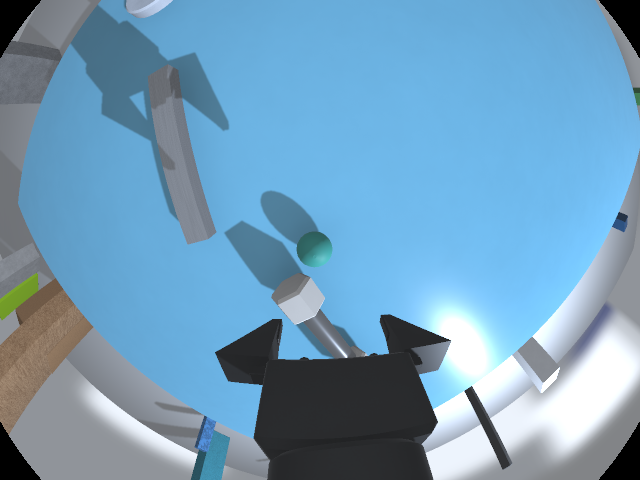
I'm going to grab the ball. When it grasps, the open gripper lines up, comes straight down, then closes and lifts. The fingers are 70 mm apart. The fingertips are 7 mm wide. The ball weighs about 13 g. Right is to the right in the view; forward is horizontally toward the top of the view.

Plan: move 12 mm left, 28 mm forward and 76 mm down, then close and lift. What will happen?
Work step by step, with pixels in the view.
Open fingertips: (277, 246) and (351, 244)
Their height above the table: 20 mm
Way in: clear.
The fingers overlap it by 15 mm from their tips.
Width at the pads: 32 mm
Once gripped, the pads press on it about 15° from head-on.
Weight: about 13 g
Center of mass: (314, 249), 5 mm horizontally from the middle of where it's gripped
The pads can hold that.
Answer: It's held firmly, and lifts cleanly.
